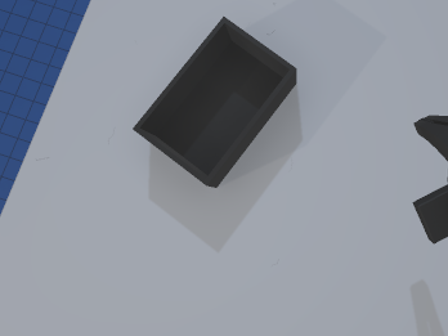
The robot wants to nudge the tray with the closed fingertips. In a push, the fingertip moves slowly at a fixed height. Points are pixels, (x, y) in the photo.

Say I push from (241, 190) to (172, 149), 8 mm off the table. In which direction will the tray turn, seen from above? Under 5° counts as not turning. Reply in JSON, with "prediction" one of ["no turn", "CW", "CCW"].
{"prediction": "CW"}
